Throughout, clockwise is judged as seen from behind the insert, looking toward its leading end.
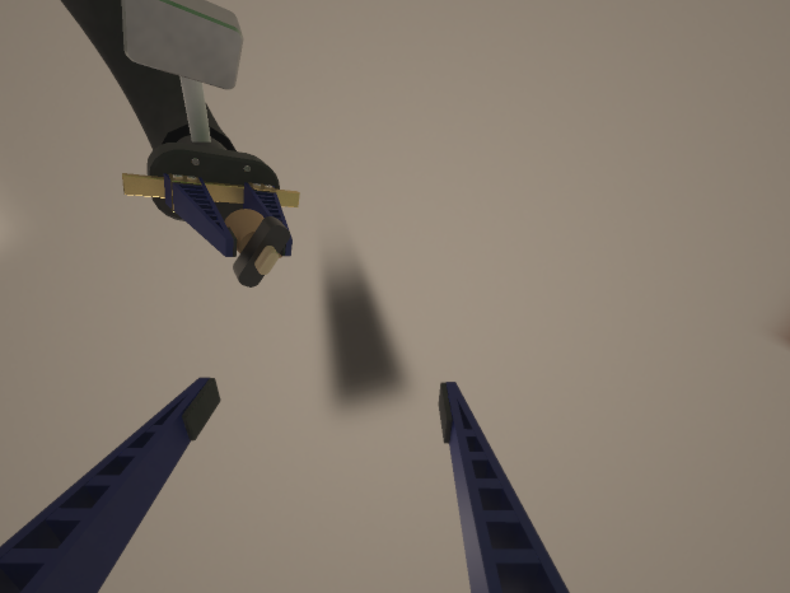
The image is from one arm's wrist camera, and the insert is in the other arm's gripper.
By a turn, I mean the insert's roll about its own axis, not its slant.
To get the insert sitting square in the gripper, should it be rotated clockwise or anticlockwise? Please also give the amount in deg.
28° clockwise
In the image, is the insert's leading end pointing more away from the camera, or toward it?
Toward
